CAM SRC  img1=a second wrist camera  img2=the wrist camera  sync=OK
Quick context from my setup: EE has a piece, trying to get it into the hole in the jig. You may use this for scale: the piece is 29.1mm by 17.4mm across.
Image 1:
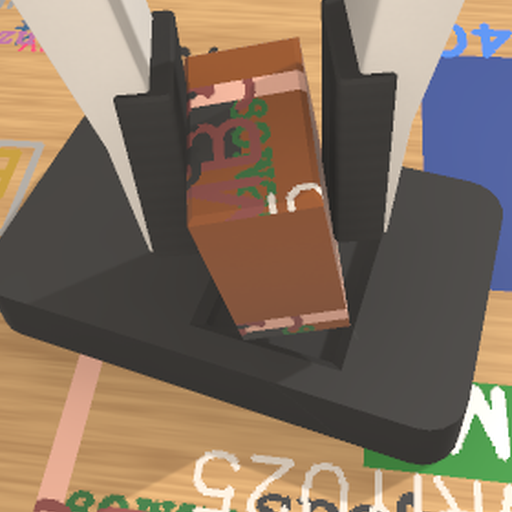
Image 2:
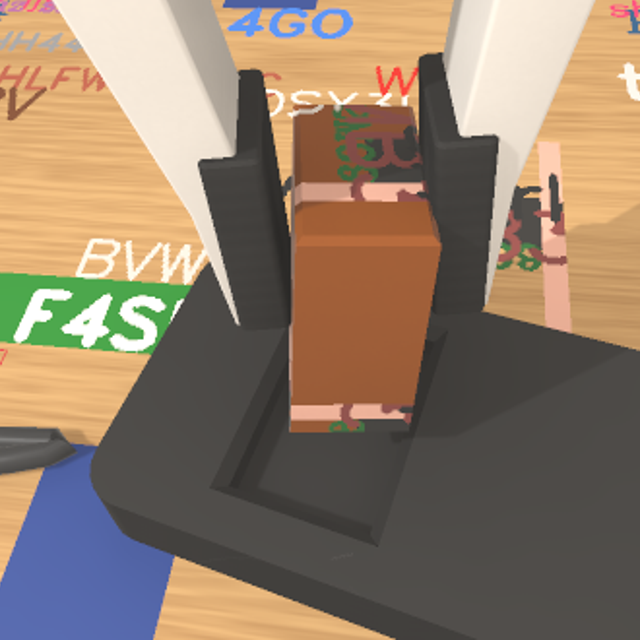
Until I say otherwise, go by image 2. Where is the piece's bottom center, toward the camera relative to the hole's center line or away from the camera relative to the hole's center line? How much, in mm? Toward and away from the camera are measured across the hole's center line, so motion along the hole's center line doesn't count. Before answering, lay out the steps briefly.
Image 2: bottom at [344, 356], hole at [336, 403]
Image 1: bottom at [288, 255], hole at [297, 255]
Let g be the gap along the axis, d the offset away from image 2's camera, and s the offset to the right in image 2
s ≈ 2.2 mm
In image 2 it looks 7.1 mm out along the axis: 0.49 g + 0.87 d - 0.01 s = 7.1
In image 1 it looks 0.0 mm out along the axis: 0.57 g - 0.82 d - 0.1 s = 0.0
Solving: g = 6.7 mm, d = 4.4 mm
So: Away, 4.4 mm

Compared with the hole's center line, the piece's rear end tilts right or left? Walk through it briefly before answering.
Bottom at [344, 356]
30 mm back along its center line: [356, 217]
If it were straight, that would be at [329, 235]
The difference has a component of 29.4 px right
At about 7.32 px/mm, that's 29.4 / 7.32 = 4.0 mm
Its rear end leans asin(4.0 / 30) = 8° that way, so its bottom points left
So: Right

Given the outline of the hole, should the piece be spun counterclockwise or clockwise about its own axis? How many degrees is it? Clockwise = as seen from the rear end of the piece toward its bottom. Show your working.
Across its bottom, its midline runs from [295, 356] to [392, 356]
Matched to the hole, that would run from [298, 341] to [390, 371]
So it's rolled about 23° counterclockwise
So: Clockwise, 23°

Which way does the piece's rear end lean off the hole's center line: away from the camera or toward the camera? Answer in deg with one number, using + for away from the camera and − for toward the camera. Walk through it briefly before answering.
If it were straight, the piece would be seen about 32° from end-on
It's seen about 39° from end-on
Its rear end leans 39 - 32 = 7° away from the camera, so its bottom points toward the camera
So: 7

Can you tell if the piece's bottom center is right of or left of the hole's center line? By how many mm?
Right, 2.2 mm

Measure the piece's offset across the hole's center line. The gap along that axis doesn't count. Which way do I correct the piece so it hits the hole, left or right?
left
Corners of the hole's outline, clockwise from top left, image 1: [269, 171], [382, 198], [332, 356], [204, 318]
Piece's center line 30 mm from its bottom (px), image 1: [258, 159]
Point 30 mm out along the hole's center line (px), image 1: [293, 145]
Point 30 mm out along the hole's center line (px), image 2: [320, 293]
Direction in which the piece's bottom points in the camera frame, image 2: [-0.04, 0.78, 0.63]
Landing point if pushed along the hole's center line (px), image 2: [346, 378]
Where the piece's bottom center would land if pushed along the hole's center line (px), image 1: [289, 276]
